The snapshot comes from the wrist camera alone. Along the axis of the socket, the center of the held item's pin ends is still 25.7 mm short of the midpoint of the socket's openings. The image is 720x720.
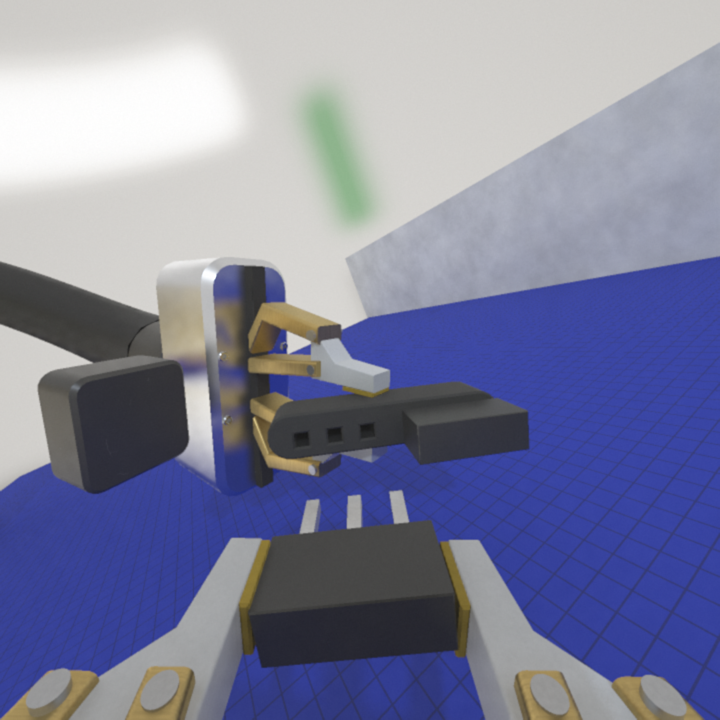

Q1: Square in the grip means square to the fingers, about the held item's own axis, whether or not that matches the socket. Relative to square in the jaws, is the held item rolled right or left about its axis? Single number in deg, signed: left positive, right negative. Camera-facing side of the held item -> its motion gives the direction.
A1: 7
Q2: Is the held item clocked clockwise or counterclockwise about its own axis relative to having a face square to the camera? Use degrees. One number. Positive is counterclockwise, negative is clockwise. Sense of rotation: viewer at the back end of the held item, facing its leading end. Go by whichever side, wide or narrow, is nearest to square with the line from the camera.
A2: 7
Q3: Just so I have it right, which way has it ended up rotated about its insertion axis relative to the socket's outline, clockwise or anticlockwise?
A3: Anticlockwise
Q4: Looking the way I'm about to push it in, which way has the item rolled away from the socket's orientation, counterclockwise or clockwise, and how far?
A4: Counterclockwise, 2°.
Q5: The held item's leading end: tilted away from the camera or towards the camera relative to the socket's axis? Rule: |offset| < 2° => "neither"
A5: Towards
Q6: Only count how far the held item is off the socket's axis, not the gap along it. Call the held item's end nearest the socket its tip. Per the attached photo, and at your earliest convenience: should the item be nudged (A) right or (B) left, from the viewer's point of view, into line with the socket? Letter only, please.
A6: B
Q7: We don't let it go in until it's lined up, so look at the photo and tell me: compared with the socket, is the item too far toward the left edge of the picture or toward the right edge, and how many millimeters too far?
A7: Toward the right edge, 2.1 mm
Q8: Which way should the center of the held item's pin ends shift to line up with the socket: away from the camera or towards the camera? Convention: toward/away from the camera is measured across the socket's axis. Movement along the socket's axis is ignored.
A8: Towards
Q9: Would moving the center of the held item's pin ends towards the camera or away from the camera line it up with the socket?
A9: Towards
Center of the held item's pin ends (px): [355, 500]
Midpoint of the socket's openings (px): [335, 436]
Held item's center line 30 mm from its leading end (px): [354, 597]
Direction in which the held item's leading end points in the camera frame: [0.01, -0.22, 0.97]
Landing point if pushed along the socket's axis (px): [346, 463]
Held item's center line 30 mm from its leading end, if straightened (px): [372, 580]
